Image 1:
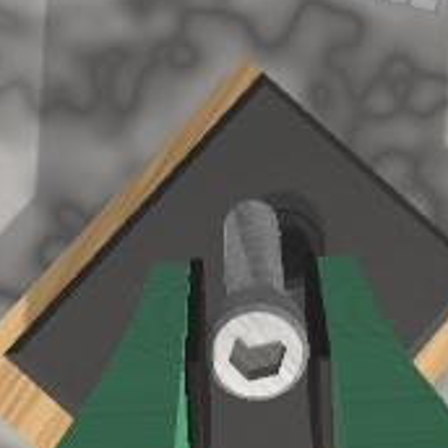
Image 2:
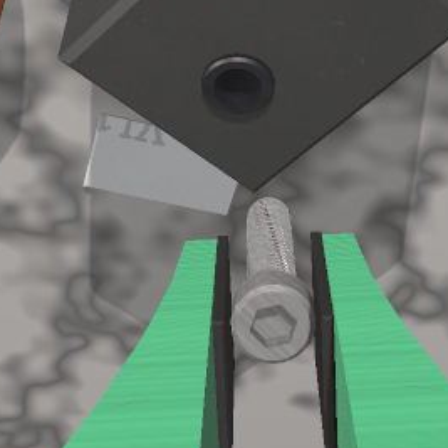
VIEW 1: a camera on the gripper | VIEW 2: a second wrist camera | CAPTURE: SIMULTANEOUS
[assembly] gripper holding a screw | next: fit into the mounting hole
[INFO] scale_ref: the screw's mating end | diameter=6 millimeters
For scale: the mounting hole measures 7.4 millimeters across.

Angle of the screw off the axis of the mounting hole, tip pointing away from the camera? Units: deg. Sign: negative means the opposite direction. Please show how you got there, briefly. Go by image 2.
If it were straight, the screw would be seen about 44° from end-on
It's seen about 18° from end-on
Its rear end leans 44 - 18 = 26° toward the camera, so its tip points away from the camera
Answer: 26
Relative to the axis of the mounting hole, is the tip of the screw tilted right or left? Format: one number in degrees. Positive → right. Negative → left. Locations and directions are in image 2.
-1
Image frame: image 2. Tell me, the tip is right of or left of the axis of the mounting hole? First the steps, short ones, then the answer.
Tip at (268, 217), mounting hole at (237, 88)
Gap along the axis ≈ 27.5 mm
Pushed straight in, it lands at (274, 88)
Its miss has a component of 37.0 px right
Scale that way ≈ 6.75 px/mm
Offset = 37.0 / 6.75 = 5.5 mm
Answer: right
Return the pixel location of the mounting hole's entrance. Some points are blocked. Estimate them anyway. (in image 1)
(282, 251)
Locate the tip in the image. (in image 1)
(251, 224)
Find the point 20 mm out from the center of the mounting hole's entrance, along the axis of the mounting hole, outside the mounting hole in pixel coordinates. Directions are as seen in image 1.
(295, 231)
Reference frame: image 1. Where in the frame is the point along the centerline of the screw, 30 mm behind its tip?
(256, 324)
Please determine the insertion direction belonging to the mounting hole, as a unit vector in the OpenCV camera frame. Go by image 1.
[-0.11, 0.17, 0.98]
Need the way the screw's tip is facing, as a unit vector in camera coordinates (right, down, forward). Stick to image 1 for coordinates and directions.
[-0.07, -0.27, 0.96]
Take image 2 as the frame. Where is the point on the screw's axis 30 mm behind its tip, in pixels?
(272, 301)
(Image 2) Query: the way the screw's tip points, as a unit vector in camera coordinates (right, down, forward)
[-0.07, -0.27, 0.96]
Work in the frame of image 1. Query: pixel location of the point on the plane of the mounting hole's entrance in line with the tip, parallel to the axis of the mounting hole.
(239, 253)
